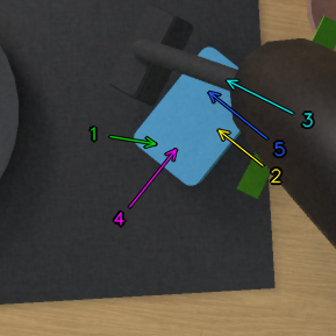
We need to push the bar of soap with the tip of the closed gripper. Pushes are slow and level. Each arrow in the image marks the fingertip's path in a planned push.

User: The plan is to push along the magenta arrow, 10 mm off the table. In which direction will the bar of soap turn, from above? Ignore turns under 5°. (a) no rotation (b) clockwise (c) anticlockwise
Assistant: a
